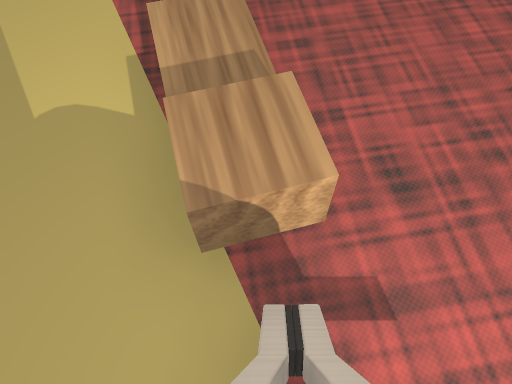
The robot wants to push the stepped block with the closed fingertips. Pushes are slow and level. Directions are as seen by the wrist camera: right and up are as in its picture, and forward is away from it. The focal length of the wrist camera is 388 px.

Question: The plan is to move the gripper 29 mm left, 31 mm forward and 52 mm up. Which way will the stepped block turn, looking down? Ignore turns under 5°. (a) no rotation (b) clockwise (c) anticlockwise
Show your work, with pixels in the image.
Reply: The push goes from [291, 317] to [221, 182].
In the image, it goes mostly up.
The center of mass is at [229, 110]. Projected to the push's height, it's at [230, 120].
The push's line passes left of the center of mass.
Pushing up, left of the center of mass, turns it clockwise.
Answer: b

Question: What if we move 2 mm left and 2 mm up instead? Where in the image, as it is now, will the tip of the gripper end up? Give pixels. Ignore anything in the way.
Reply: [284, 312]
